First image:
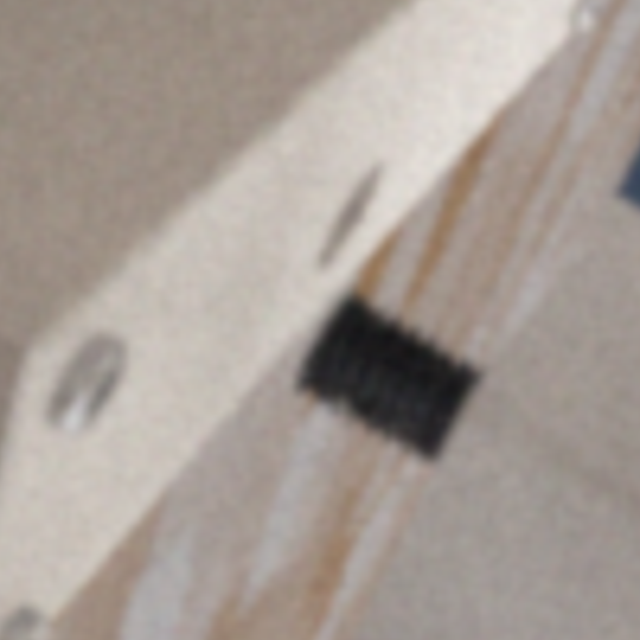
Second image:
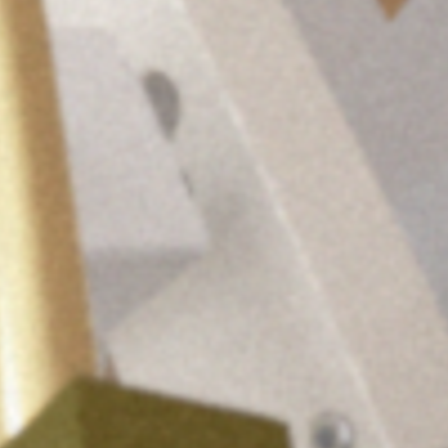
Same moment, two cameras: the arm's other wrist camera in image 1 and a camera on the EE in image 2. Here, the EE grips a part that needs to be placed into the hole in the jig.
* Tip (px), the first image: (323, 339)
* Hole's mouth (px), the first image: (351, 217)
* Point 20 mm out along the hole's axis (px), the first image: (600, 360)
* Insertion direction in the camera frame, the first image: [-0.87, -0.50, -0.05]
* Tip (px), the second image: (169, 198)
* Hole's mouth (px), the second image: (151, 110)
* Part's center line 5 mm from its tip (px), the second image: (134, 199)
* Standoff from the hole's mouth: 4.1 mm
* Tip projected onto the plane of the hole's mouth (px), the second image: (195, 197)
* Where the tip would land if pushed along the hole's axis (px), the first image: (270, 308)

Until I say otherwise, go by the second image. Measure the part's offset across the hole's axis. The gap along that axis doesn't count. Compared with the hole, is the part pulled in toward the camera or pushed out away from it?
Pulled in

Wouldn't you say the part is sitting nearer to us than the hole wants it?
Yes

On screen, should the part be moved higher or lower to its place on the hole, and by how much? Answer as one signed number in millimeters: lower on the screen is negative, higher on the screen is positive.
+9.7 mm

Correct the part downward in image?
No

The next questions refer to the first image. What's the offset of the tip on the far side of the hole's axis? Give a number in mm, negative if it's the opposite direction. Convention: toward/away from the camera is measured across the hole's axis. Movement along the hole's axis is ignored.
-9.0

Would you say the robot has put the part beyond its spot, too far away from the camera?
No
